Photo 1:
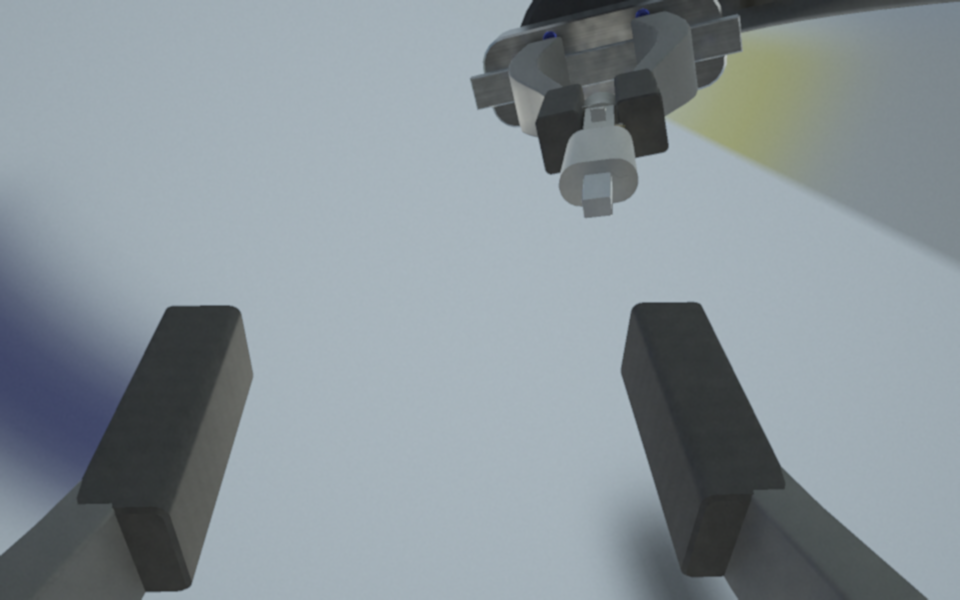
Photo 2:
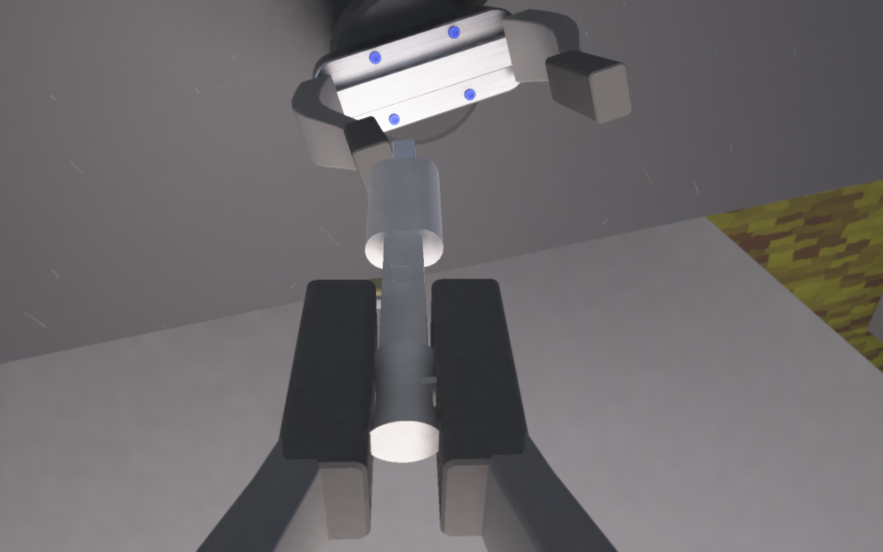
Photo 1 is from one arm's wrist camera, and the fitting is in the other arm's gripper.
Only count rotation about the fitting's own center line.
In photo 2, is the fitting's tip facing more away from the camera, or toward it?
Away
